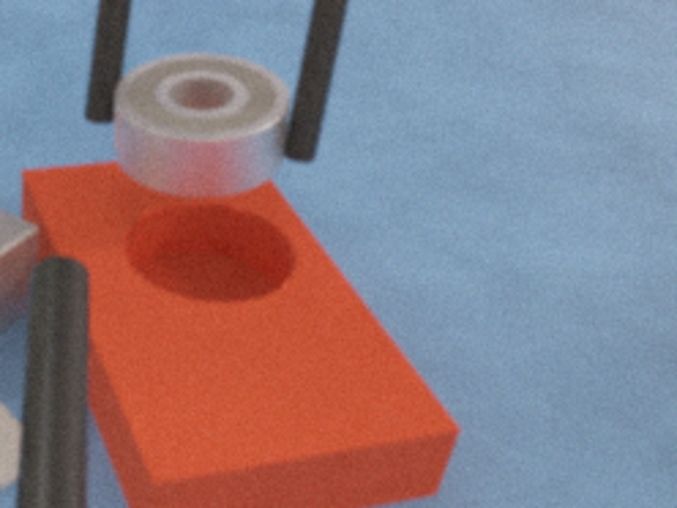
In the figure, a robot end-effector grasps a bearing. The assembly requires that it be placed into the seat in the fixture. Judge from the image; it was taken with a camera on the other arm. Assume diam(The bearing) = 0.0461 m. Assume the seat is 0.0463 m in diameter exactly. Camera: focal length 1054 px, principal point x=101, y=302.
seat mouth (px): x=209, y=248
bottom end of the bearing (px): x=199, y=149
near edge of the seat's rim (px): x=203, y=299
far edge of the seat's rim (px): x=215, y=203
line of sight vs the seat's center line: 56°
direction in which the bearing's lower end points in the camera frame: [0.03, 0.77, 0.64]
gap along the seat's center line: 19 mm
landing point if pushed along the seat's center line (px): x=191, y=209
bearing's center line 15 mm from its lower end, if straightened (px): x=205, y=99
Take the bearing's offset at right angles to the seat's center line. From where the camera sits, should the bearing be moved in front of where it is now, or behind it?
in front
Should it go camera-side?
Yes.
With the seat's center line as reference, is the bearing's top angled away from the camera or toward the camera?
toward
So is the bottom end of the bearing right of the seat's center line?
no
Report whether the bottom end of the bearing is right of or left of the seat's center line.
left
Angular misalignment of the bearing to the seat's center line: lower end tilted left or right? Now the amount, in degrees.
right, 4°
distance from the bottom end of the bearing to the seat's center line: 20 mm
